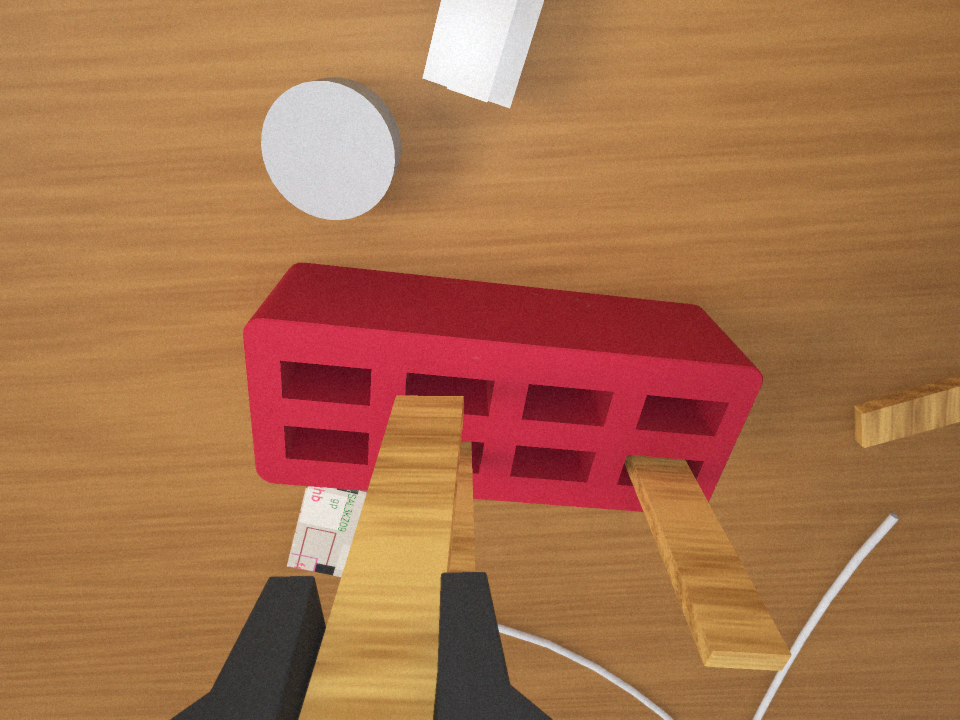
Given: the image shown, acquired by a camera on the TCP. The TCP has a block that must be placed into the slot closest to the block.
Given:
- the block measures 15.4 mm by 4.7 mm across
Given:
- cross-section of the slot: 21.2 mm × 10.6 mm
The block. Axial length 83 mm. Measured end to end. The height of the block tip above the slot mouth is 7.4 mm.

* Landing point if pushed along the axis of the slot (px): (431, 386)
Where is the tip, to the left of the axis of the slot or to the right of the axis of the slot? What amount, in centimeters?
0.42 cm left
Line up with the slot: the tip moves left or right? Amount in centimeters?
0.42 cm right
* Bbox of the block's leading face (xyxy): [398, 396, 461, 410]
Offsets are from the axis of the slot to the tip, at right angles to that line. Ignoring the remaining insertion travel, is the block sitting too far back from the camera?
No.
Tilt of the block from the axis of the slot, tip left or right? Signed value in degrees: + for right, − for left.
3
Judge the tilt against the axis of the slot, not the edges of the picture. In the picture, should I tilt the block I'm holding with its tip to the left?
Yes
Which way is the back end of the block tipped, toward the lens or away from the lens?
Toward the lens
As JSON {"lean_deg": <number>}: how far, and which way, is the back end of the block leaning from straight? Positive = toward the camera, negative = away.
{"lean_deg": 2}
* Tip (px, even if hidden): (430, 403)
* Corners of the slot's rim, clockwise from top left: (406, 372), (494, 380), (488, 416), (403, 408)
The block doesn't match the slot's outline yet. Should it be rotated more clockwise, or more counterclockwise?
It should be rotated more clockwise.
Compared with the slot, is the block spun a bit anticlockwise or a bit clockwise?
anticlockwise
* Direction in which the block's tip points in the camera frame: [0.04, -0.47, 0.88]
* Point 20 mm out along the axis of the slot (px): (447, 447)
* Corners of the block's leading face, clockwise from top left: (398, 396), (461, 396), (461, 410), (399, 410)
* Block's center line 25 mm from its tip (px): (416, 474)
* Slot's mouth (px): (448, 395)
